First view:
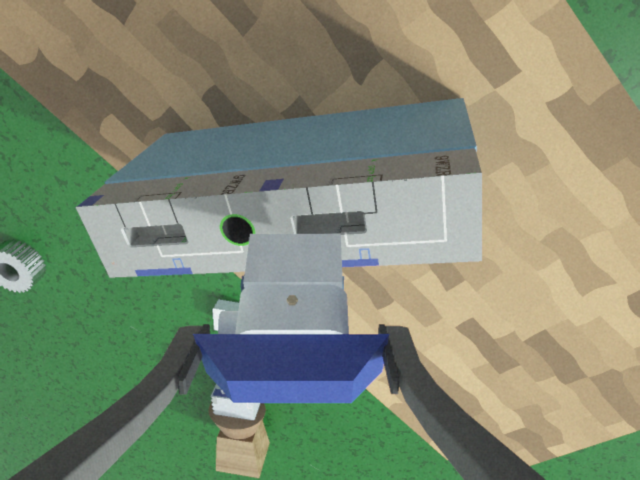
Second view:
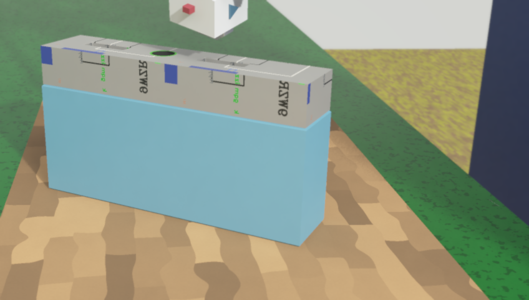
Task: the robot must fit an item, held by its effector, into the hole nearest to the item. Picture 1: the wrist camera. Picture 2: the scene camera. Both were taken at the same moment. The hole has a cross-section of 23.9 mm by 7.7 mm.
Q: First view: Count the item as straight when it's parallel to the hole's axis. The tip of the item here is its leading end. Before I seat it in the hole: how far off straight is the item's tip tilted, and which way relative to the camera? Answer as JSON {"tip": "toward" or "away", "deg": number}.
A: {"tip": "toward", "deg": 10.5}

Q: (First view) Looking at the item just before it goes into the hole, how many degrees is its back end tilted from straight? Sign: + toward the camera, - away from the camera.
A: -10.5°

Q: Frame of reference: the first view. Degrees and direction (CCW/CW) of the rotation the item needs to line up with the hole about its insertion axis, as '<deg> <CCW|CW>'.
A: 11.2 CCW

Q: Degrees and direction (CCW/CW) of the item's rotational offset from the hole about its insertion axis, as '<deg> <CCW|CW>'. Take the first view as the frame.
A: 11.2 CW

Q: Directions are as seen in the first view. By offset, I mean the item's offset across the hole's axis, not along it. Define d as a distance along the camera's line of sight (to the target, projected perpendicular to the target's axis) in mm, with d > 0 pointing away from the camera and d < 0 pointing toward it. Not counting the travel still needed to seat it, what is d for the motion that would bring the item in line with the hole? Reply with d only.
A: -3

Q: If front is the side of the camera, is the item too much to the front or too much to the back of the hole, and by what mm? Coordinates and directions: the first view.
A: Too much to the back, 3 mm.

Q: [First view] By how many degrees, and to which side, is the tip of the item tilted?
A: 13.0° to the left

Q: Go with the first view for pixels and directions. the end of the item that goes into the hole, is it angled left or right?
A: left
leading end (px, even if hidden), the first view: [297, 243]
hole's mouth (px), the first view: [328, 224]
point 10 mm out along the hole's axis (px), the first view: [323, 240]
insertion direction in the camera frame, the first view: [0.17, -0.53, 0.83]
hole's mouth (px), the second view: [223, 61]
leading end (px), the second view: [208, 34]
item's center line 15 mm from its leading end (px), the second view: [208, 4]
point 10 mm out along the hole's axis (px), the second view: [224, 40]
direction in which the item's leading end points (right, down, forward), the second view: [-0.04, 0.80, 0.60]
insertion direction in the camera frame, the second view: [-0.03, 0.94, 0.34]
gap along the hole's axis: 0.012 m
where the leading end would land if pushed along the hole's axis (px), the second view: [208, 59]
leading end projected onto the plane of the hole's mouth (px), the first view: [304, 225]
